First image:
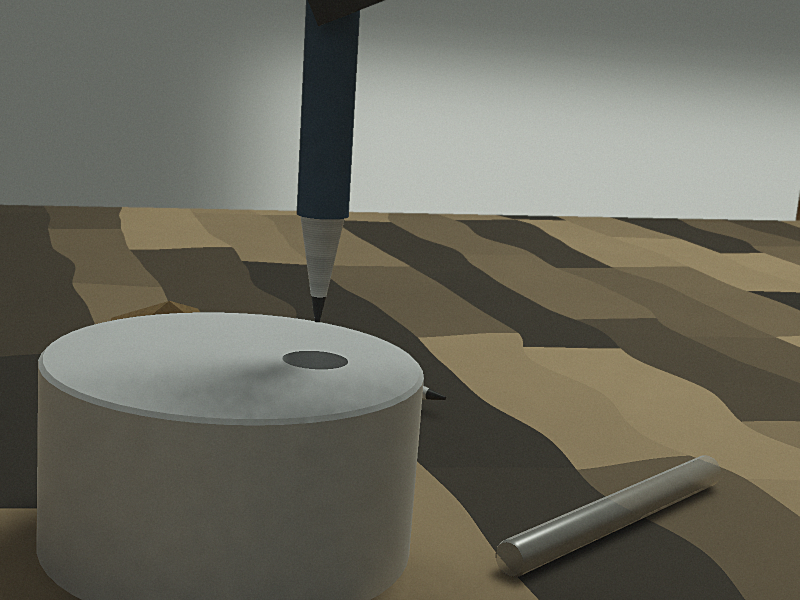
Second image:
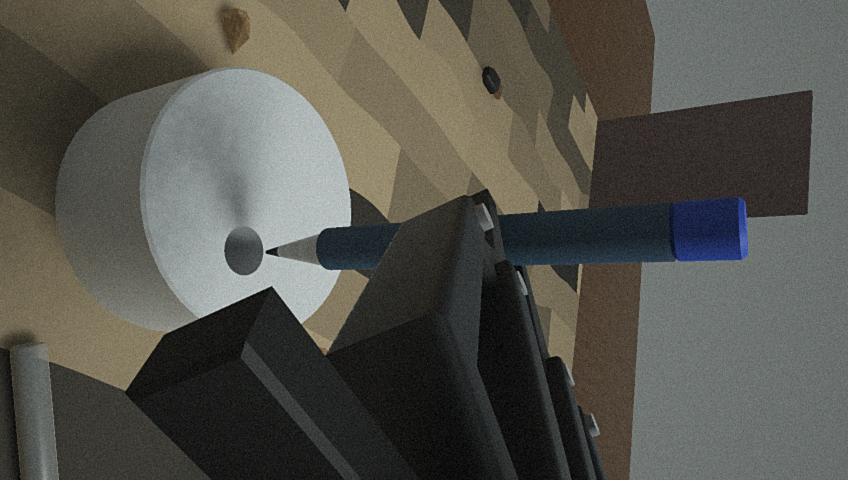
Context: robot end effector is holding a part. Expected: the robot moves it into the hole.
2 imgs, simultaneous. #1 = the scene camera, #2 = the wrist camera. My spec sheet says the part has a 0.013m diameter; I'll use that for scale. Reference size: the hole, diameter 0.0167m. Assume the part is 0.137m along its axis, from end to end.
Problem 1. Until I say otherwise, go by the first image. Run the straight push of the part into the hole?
Yes. It's lined up and straight, so push it straight in.
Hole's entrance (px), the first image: [315, 359]
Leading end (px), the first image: [317, 321]
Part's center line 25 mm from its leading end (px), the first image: [322, 223]
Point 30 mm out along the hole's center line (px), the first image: [322, 243]
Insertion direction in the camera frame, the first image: [-0.07, 0.97, 0.23]
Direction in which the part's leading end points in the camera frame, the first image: [-0.06, 0.97, 0.22]
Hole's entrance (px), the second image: [244, 250]
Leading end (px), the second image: [266, 252]
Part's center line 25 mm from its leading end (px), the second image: [324, 249]
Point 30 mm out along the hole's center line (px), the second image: [310, 247]
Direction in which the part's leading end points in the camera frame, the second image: [-0.85, 0.04, 0.52]
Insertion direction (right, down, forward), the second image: [-0.85, 0.04, 0.53]
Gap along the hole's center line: 10 mm
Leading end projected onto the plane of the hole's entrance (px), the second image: [246, 253]
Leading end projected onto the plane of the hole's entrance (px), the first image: [315, 358]
